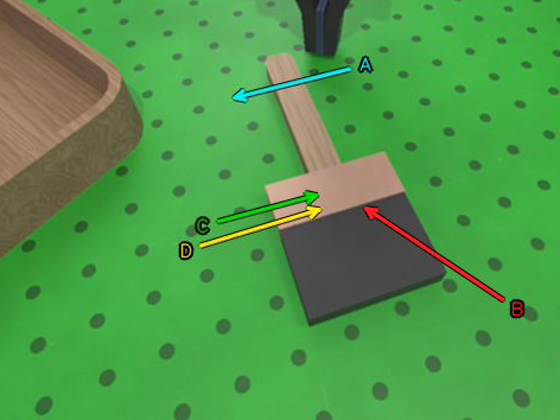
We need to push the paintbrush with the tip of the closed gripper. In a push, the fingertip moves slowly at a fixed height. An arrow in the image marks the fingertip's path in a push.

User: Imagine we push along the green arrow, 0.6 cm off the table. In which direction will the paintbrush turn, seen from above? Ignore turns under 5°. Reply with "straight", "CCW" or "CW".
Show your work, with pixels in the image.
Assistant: The push goes from [218, 221] to [316, 195].
In the image, it goes mostly right.
The center of mass is at [331, 189].
The push's line passes through the center of mass.
Pushing right, through the center of mass, slides it with almost no turn.
Answer: straight
